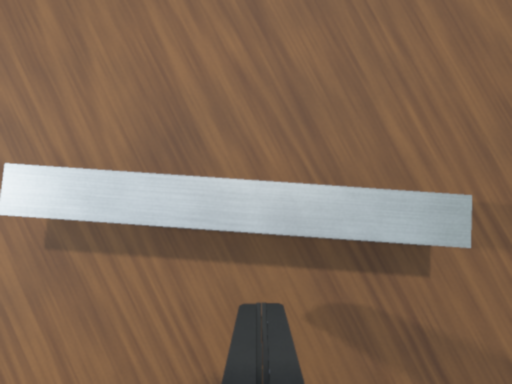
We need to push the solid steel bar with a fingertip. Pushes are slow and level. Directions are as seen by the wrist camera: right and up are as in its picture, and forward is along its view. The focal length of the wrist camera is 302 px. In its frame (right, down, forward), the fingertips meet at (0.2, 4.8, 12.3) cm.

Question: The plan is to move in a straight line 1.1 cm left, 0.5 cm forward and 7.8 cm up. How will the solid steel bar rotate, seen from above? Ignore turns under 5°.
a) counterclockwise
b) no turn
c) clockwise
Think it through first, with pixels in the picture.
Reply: The push goes from (261, 309) to (235, 120).
In the picture, it goes mostly up.
The center of mass is at (236, 205).
The push's line passes right of the center of mass.
Pushing up, right of the center of mass, turns it counterclockwise.
Answer: a

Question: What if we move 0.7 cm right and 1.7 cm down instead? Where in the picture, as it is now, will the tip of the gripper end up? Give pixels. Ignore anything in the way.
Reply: (277, 350)
